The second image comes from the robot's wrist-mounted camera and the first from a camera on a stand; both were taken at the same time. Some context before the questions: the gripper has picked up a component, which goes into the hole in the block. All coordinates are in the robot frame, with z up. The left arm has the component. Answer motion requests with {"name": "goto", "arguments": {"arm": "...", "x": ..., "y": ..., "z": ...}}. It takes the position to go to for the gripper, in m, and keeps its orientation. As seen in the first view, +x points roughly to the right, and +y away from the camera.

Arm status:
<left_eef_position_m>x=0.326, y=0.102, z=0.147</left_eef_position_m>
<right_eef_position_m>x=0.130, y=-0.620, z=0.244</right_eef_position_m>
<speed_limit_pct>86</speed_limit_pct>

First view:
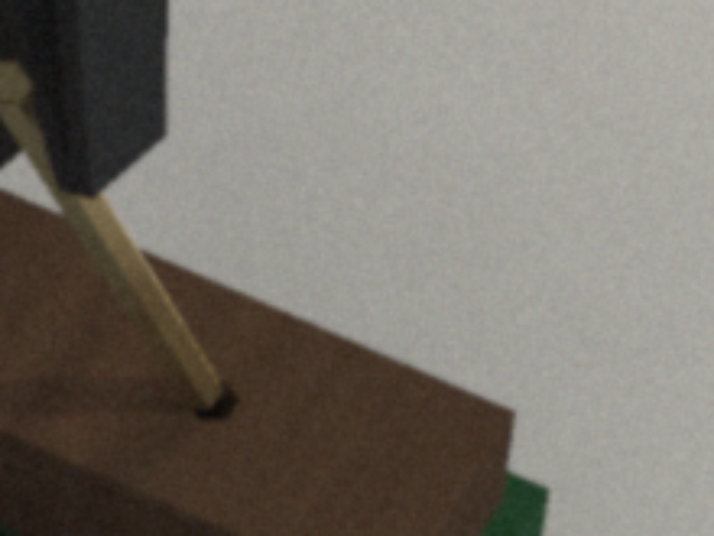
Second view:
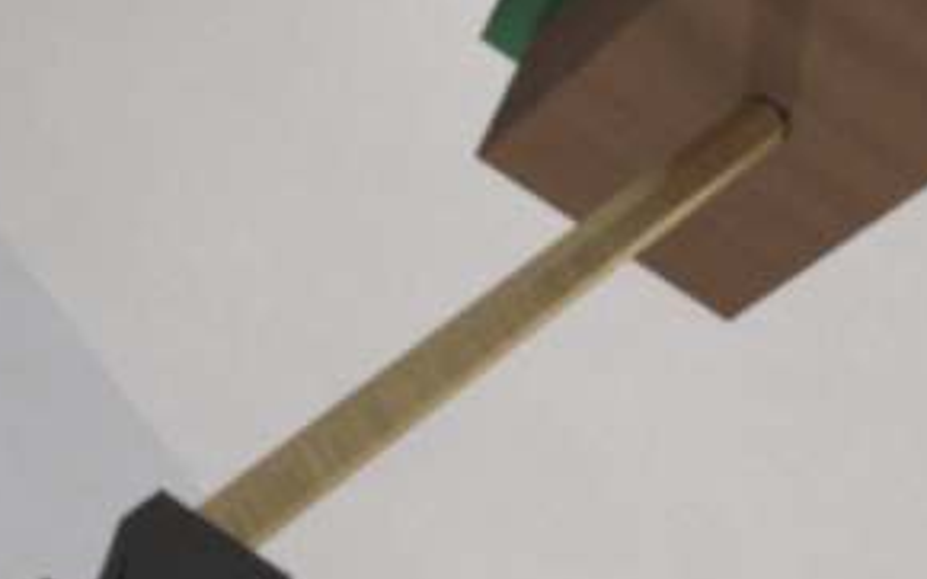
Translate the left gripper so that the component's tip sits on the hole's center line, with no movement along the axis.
{"name": "goto", "arguments": {"arm": "left", "x": 0.327, "y": 0.102, "z": 0.147}}
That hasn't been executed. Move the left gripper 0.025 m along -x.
{"name": "goto", "arguments": {"arm": "left", "x": 0.301, "y": 0.102, "z": 0.147}}
